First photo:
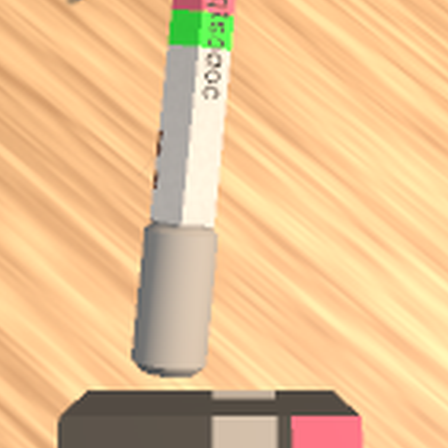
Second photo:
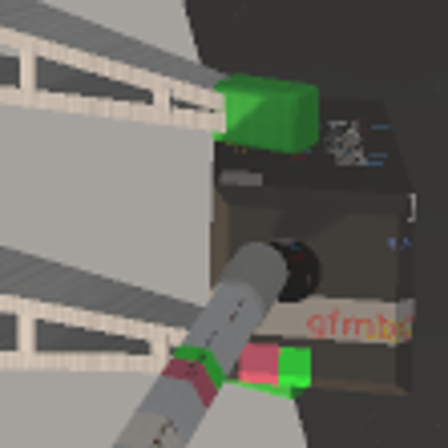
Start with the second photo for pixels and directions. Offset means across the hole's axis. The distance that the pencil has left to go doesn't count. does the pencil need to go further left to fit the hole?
no

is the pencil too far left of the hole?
yes

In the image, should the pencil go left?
No

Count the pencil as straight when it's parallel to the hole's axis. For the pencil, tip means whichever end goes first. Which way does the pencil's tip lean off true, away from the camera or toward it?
Toward

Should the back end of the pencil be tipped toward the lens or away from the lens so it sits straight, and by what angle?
Toward the lens, 5°

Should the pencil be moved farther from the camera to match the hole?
Yes

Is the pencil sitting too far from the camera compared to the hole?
No

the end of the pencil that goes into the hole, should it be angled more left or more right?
left

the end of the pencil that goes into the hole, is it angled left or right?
right
